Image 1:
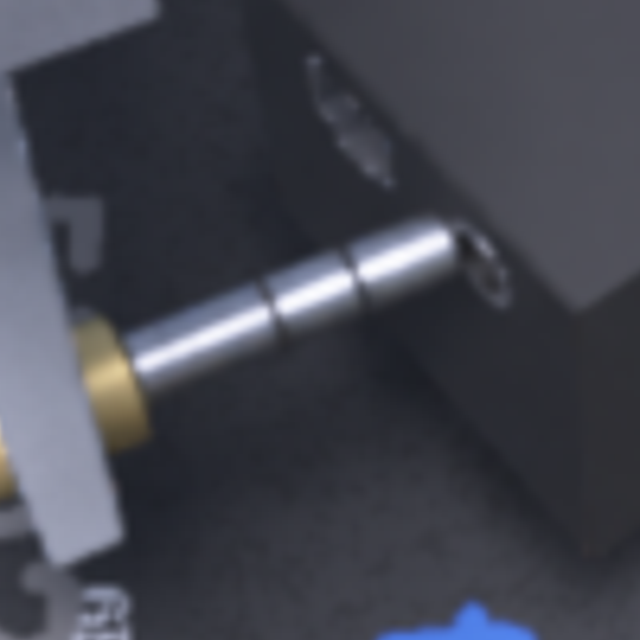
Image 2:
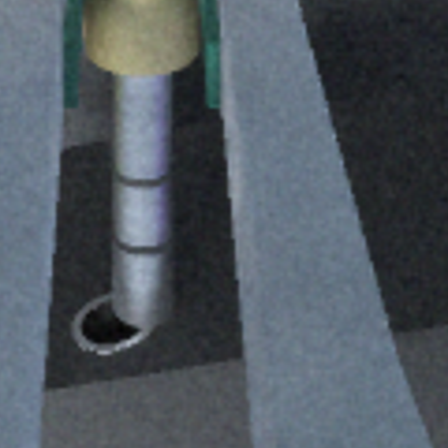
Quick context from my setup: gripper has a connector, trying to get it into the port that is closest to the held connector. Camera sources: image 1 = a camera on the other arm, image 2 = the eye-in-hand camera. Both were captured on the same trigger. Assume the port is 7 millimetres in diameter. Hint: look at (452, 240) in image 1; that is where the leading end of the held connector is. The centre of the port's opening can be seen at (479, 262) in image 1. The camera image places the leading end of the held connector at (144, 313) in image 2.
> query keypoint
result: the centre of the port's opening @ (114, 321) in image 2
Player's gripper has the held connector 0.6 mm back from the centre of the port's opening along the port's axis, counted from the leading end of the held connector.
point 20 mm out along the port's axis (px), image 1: (285, 386)
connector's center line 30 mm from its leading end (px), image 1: (125, 376)
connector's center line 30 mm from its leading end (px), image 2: (142, 45)
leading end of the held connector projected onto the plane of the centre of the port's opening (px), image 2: (145, 318)
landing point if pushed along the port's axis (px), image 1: (457, 237)
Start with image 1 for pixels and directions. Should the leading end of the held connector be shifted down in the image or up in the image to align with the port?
down
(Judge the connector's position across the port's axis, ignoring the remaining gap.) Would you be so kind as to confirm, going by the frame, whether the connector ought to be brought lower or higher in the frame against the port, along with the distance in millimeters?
Lower, 2.9 mm
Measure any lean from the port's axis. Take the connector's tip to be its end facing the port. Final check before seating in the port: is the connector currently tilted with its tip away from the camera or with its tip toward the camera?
It is tilted with its tip 5° toward the camera.
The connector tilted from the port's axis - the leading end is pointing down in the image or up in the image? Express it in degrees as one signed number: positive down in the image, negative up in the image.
+10
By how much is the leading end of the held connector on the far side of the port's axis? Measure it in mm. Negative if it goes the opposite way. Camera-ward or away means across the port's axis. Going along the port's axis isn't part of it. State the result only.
+1.5
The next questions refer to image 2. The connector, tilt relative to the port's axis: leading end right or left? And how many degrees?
left, 10°
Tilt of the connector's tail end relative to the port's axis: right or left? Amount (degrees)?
right, 10°
